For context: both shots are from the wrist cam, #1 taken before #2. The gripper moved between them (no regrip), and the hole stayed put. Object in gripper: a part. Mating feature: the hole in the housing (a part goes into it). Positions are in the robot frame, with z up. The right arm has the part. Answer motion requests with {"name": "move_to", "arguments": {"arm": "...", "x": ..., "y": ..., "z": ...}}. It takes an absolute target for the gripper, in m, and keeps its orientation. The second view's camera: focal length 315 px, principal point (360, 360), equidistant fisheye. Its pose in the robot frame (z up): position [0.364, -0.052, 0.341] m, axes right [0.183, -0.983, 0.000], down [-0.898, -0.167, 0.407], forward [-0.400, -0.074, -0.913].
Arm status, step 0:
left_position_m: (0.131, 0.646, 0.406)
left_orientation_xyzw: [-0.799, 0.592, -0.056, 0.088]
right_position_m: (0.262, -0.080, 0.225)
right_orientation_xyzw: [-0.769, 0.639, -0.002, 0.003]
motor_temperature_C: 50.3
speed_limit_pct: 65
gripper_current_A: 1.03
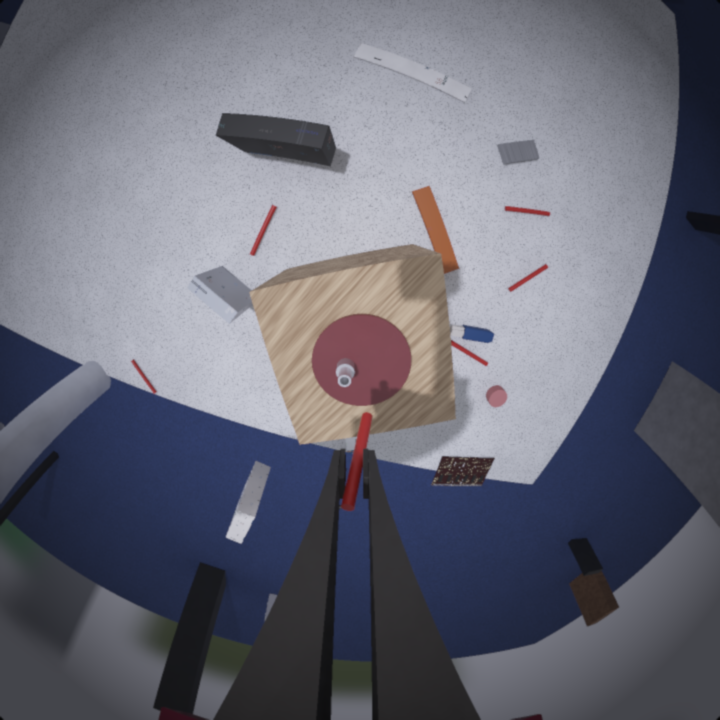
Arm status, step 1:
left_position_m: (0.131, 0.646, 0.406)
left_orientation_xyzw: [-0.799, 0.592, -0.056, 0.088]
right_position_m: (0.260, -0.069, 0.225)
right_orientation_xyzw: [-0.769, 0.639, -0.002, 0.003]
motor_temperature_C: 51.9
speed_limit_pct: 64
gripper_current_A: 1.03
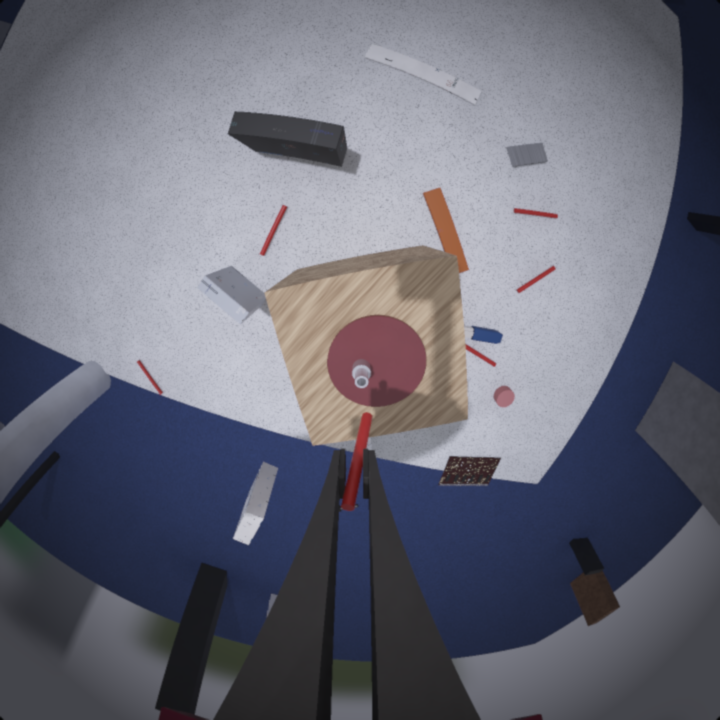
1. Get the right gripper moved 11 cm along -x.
{"name": "move_to", "arguments": {"arm": "right", "x": 0.150, "y": -0.069, "z": 0.225}}

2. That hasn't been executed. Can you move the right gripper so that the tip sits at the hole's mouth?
{"name": "move_to", "arguments": {"arm": "right", "x": 0.260, "y": -0.066, "z": 0.184}}
